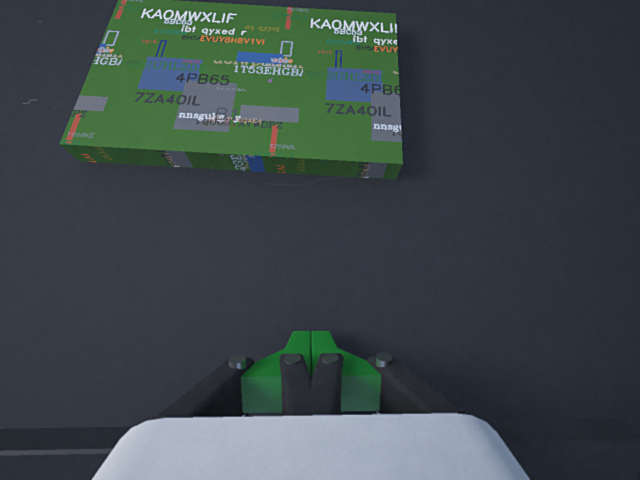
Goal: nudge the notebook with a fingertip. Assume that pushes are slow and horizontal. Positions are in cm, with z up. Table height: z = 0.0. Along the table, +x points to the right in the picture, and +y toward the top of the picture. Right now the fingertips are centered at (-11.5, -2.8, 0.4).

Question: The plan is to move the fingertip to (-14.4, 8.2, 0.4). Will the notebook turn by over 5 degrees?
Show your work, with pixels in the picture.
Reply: The push goes from (311, 345) to (251, 96).
In the picture, it goes mostly up.
The center of mass is at (248, 82).
The push's line passes through the center of mass.
Pushing up, through the center of mass, slides it with almost no turn.
Answer: No.

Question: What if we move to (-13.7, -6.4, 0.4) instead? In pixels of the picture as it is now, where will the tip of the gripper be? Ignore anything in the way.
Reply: (238, 469)

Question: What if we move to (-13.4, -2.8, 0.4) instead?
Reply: (257, 345)
